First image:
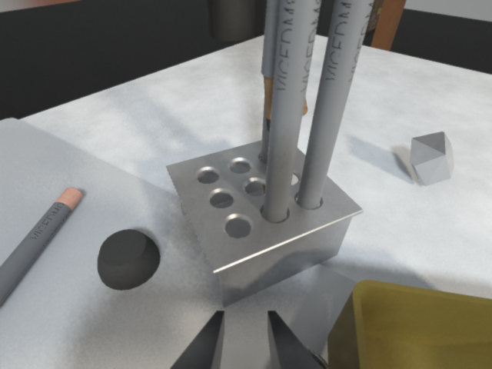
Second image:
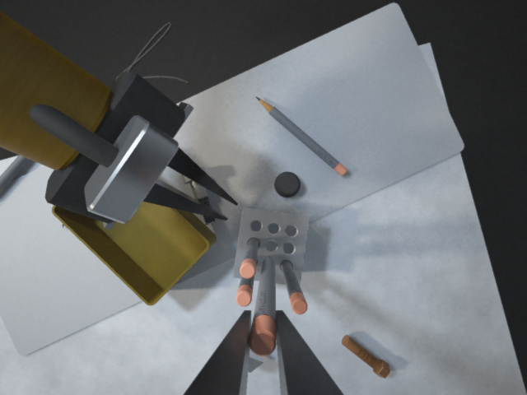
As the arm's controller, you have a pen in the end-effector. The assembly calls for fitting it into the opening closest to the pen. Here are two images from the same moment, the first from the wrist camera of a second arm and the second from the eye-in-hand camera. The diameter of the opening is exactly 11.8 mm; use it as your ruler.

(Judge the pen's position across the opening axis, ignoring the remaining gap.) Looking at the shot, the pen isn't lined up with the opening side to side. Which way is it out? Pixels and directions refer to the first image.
Right
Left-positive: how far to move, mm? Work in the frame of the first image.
4.1 mm
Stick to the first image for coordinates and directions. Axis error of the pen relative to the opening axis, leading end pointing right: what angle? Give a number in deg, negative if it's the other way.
-2
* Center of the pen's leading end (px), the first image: (268,130)
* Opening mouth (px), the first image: (256,186)
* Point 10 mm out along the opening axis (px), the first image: (256,171)
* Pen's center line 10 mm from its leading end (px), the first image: (271,109)
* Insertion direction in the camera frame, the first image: [-0.01, 0.74, 0.68]
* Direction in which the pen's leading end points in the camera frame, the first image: [-0.05, 0.72, 0.69]
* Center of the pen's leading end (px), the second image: (269,256)
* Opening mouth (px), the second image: (271,246)
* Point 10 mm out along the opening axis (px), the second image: (271,248)
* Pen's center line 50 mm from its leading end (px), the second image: (268,272)
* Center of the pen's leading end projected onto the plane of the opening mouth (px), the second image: (268,249)
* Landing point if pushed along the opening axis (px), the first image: (264,187)
